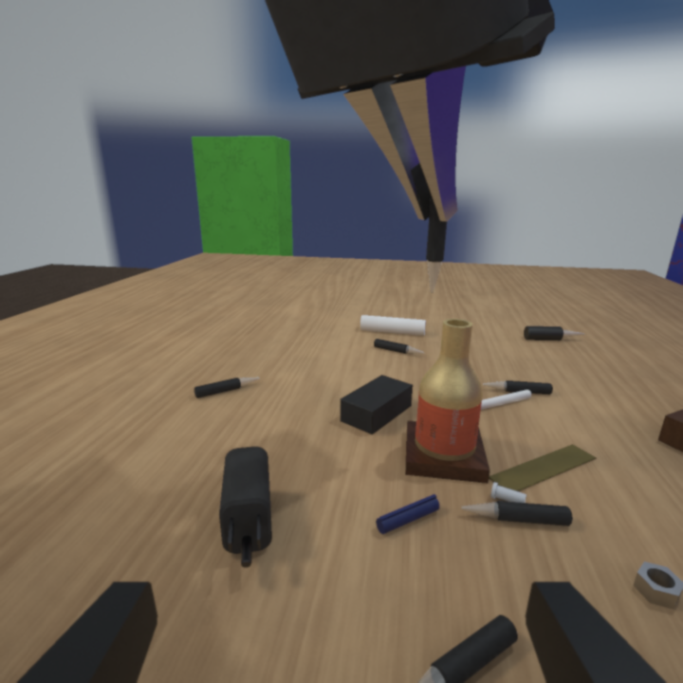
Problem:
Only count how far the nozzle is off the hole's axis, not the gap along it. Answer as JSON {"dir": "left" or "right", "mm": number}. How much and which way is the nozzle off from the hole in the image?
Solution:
{"dir": "left", "mm": 16.9}
